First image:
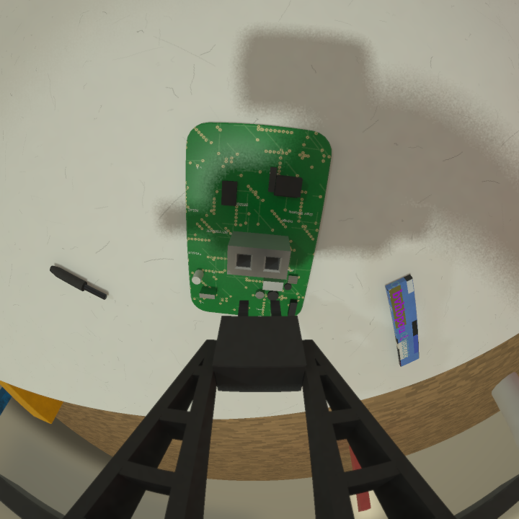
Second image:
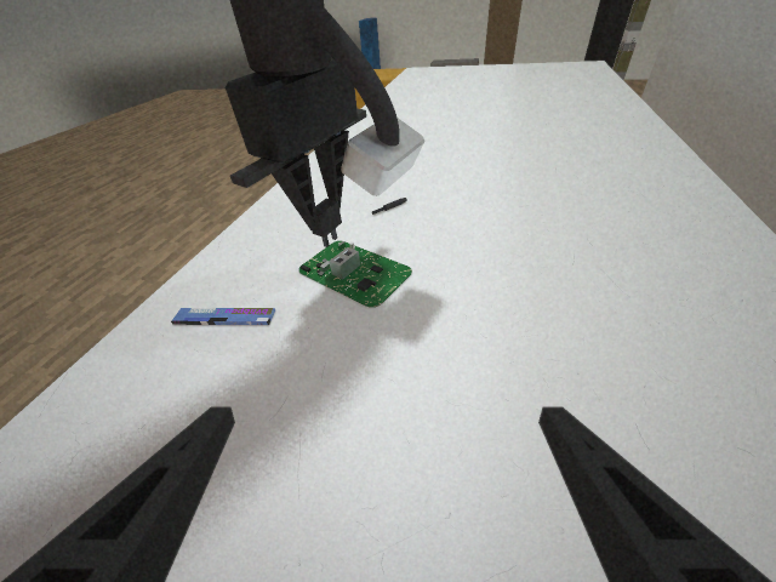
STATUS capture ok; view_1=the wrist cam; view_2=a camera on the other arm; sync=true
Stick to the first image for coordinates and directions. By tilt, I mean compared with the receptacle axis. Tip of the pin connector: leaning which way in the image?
Left
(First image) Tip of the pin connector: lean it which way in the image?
Right
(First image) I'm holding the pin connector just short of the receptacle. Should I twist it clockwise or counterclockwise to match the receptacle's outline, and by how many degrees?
Clockwise, 4.9 degrees.
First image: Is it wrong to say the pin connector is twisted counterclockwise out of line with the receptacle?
No
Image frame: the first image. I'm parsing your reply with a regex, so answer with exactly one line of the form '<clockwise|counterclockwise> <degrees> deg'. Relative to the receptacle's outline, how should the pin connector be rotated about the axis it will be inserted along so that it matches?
clockwise 4.9 deg
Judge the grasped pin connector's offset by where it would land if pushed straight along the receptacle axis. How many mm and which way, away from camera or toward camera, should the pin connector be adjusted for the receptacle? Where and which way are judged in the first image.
11 mm toward the camera.
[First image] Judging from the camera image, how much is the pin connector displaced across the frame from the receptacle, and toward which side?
2 mm toward the right
